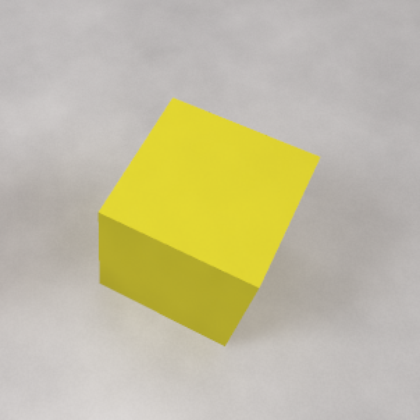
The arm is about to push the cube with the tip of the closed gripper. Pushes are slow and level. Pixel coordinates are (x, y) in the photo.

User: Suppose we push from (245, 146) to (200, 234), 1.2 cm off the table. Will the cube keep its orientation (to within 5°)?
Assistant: Yes.
